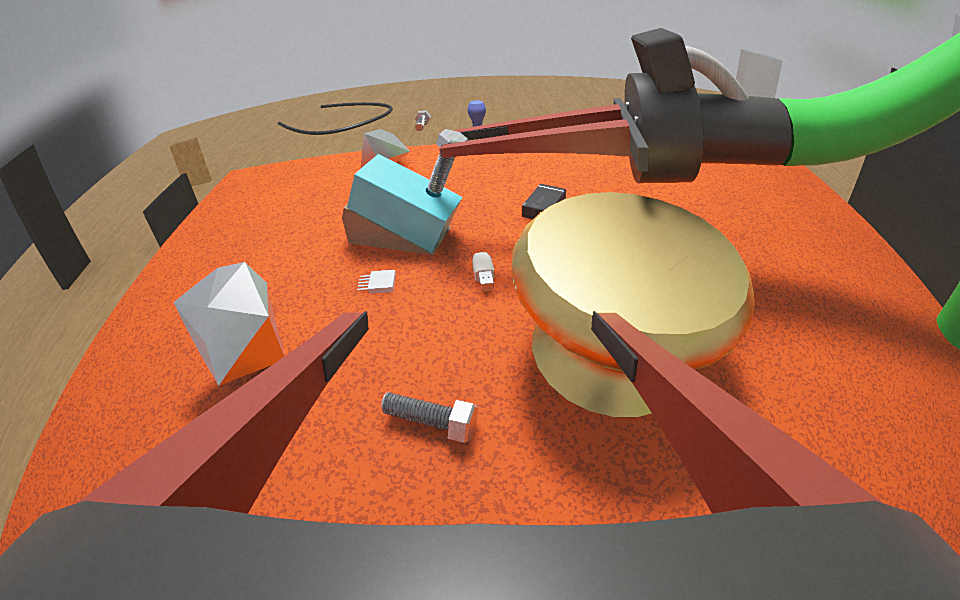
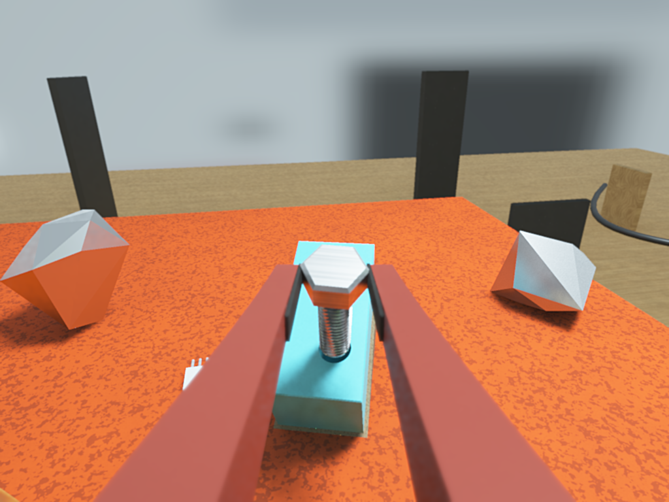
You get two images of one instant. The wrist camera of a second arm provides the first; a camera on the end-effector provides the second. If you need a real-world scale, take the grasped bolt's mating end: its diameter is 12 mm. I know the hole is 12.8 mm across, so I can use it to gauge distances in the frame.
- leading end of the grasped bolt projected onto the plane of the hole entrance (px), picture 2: (335, 347)
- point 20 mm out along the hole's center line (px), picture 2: (331, 320)
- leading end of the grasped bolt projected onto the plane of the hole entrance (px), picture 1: (433, 191)
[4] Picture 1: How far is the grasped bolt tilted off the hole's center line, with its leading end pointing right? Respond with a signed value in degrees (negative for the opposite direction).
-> +2
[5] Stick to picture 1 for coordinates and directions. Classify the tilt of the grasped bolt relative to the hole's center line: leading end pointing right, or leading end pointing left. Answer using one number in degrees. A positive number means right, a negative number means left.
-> +2
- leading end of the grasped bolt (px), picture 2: (334, 344)
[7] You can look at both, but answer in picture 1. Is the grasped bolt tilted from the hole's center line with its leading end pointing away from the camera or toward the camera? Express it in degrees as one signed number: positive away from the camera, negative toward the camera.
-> -4
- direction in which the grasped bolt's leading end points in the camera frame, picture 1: [-0.36, 0.64, 0.68]
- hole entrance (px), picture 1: (433, 192)
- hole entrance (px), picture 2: (334, 347)
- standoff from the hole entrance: 3 mm
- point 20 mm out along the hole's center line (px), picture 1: (442, 171)
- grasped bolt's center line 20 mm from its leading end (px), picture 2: (334, 314)
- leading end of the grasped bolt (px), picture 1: (434, 189)
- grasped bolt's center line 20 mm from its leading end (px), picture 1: (443, 166)
